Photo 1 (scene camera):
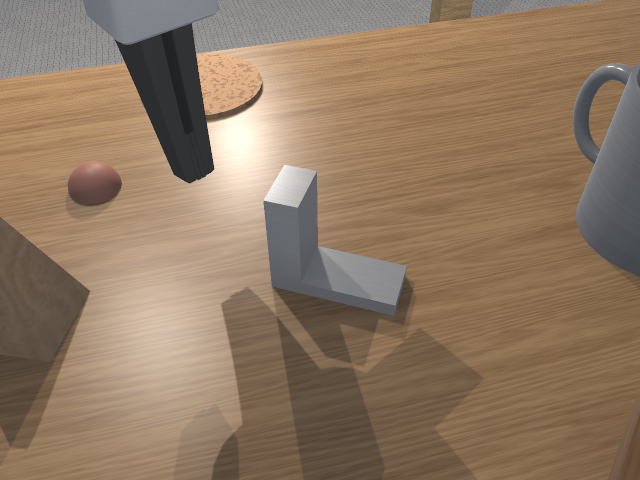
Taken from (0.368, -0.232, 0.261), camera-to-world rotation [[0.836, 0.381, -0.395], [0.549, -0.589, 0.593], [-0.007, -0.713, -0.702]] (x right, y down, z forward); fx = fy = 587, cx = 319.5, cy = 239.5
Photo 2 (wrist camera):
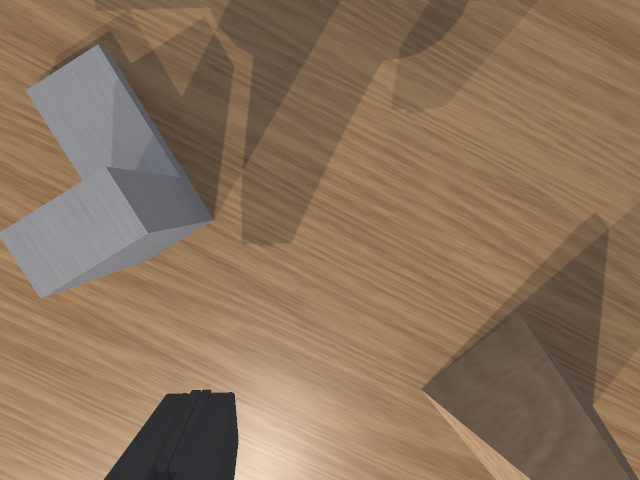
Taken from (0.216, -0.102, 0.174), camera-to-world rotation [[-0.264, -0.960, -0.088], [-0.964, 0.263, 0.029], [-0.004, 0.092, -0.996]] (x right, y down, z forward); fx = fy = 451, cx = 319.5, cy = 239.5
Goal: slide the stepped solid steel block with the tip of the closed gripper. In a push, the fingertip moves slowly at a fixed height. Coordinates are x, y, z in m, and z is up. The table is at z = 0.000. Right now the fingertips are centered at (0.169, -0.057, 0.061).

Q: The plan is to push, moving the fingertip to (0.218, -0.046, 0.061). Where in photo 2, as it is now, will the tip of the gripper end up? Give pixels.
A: (105, 246)

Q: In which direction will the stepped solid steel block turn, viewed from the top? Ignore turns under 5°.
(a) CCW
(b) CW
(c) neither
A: c

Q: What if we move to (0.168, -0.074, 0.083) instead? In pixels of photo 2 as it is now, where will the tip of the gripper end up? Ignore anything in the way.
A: (253, 452)

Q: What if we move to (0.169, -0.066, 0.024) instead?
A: (258, 356)

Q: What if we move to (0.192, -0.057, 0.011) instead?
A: (221, 293)

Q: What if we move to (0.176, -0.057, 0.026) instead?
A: (225, 346)
